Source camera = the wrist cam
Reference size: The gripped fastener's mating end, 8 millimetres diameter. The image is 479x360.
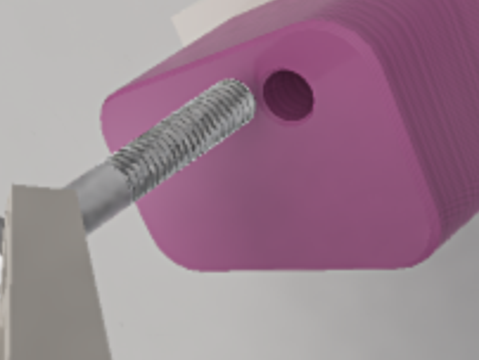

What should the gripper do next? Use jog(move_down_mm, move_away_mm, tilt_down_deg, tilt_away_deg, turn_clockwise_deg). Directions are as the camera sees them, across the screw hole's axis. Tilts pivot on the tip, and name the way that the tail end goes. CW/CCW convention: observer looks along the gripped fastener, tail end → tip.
jog(4.1, -4.5, 0, 0, 0)
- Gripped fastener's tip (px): (235, 100)
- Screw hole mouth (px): (284, 98)
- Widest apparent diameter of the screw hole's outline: 55 px
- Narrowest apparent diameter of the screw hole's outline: 46 px
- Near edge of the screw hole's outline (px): (305, 84)
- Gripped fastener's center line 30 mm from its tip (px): (102, 193)
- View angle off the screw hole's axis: 42°
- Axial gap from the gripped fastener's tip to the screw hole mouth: 3.6 mm
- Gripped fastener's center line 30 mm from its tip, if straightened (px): (102, 192)
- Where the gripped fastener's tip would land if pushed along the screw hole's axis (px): (249, 90)
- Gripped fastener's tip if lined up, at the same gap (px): (270, 108)
